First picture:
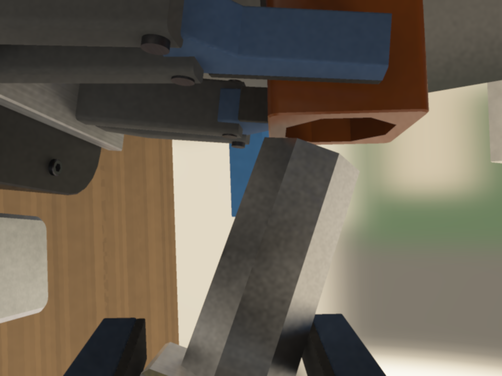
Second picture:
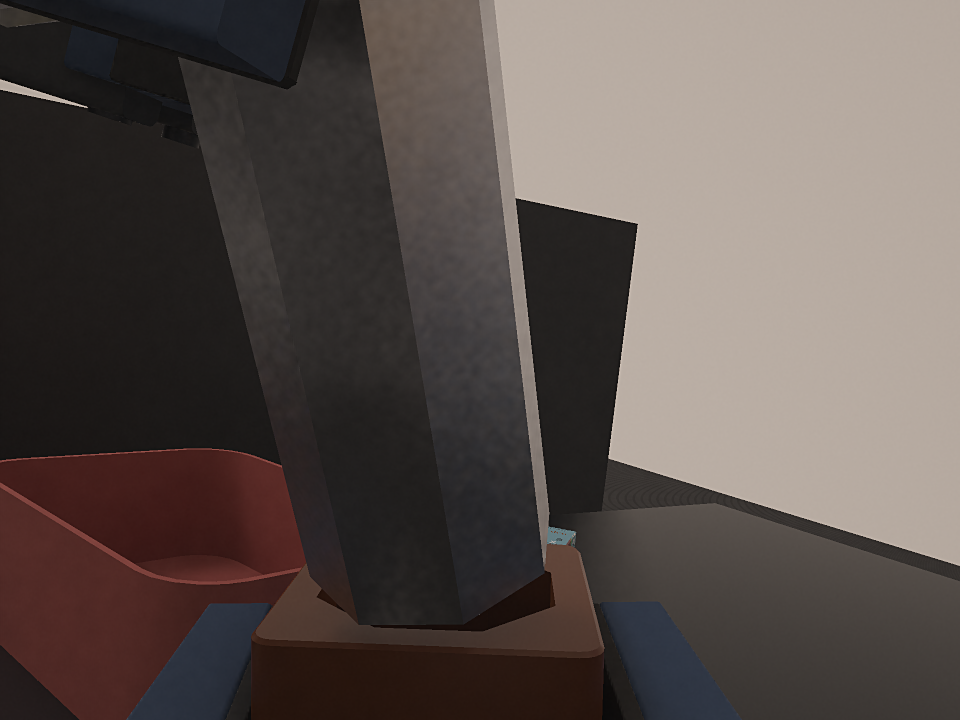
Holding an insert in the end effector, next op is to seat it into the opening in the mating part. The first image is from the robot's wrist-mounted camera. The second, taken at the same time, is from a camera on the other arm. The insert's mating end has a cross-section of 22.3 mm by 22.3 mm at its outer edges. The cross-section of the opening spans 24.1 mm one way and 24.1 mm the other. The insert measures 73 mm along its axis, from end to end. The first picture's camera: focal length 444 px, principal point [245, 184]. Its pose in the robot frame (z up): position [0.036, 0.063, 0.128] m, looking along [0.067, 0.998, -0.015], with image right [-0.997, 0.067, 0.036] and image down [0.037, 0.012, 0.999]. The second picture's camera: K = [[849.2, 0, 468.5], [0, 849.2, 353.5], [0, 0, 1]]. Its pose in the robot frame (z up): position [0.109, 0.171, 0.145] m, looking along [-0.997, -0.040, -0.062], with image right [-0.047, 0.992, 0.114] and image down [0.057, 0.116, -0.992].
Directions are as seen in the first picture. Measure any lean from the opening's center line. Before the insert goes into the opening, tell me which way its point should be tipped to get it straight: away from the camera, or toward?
Toward
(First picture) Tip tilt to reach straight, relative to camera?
10° toward the camera.
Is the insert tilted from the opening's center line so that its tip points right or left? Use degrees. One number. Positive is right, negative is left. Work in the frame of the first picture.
19
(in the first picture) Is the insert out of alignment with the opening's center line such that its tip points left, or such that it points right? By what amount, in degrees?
right, 19°
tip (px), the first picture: [308, 159]
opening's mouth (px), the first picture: [337, 131]
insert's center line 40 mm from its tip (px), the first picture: [250, 329]
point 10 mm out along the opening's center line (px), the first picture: [339, 174]
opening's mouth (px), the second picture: [439, 584]
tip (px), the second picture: [432, 544]
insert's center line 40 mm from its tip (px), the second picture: [359, 128]
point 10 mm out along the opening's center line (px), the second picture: [440, 491]
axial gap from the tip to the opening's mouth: 6.5 mm
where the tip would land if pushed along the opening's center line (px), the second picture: [431, 609]
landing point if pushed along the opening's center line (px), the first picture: [307, 131]
